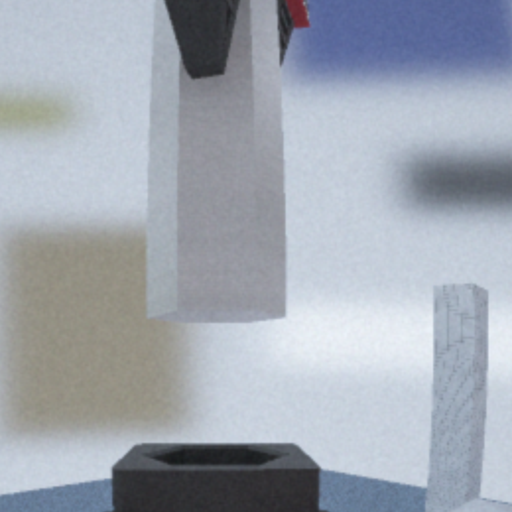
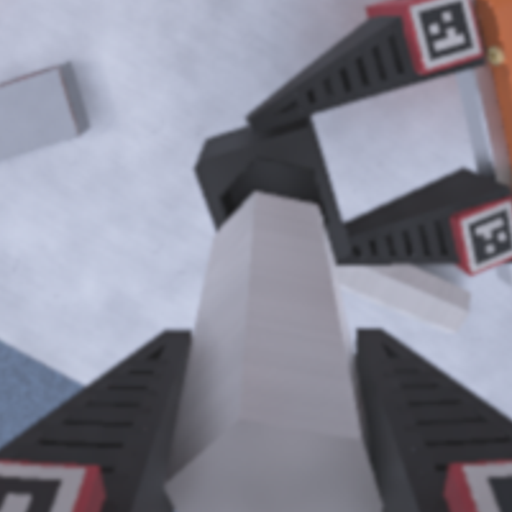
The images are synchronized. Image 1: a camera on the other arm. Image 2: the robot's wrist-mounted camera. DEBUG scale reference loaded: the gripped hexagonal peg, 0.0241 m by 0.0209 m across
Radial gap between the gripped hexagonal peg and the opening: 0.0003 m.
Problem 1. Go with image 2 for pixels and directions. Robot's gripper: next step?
It's lined up and straight, so push it straight in.

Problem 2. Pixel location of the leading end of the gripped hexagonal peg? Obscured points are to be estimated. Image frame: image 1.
[216, 317]

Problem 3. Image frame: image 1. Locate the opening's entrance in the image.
[215, 454]

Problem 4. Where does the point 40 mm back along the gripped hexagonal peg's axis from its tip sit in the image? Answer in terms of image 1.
[216, 108]

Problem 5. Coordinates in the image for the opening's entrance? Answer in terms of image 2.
[273, 209]

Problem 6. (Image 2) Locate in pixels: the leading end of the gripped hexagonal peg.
[274, 248]

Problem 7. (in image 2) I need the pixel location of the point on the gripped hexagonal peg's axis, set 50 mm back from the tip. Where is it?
[276, 398]

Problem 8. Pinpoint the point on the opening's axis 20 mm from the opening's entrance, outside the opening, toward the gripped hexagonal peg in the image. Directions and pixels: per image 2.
[274, 243]

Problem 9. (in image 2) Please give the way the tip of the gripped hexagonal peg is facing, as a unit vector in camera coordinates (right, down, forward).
[-0.01, -0.43, 0.90]

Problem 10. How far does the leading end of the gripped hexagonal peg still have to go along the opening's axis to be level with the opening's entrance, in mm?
24 mm

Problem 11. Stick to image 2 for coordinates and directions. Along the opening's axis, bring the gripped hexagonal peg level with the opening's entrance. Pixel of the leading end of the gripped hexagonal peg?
[274, 208]

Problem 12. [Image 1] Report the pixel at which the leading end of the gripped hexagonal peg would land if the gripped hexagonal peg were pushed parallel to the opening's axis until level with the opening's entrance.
[217, 454]
